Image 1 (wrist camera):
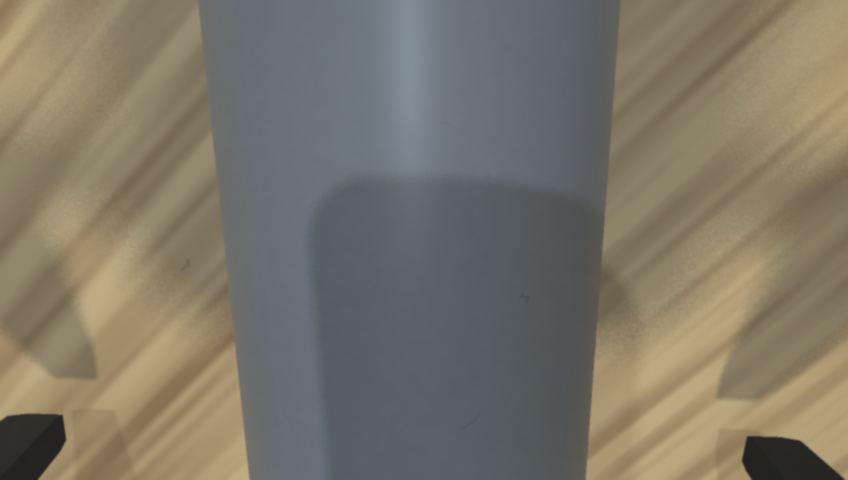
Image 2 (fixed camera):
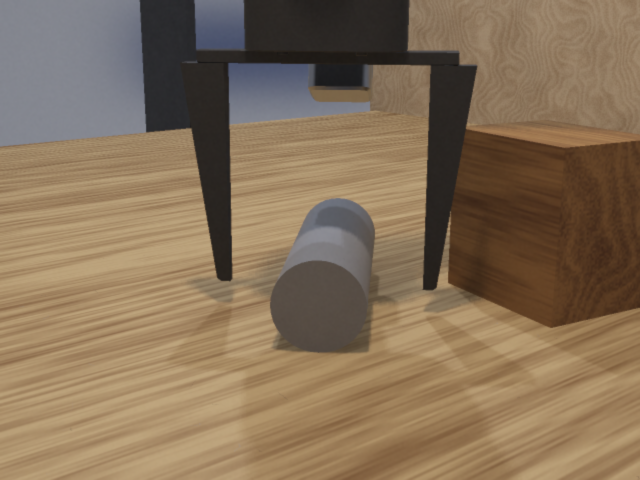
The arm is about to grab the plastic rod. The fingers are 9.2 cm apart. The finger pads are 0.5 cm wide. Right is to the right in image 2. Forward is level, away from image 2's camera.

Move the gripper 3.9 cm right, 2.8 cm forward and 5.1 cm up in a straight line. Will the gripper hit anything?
Yes.
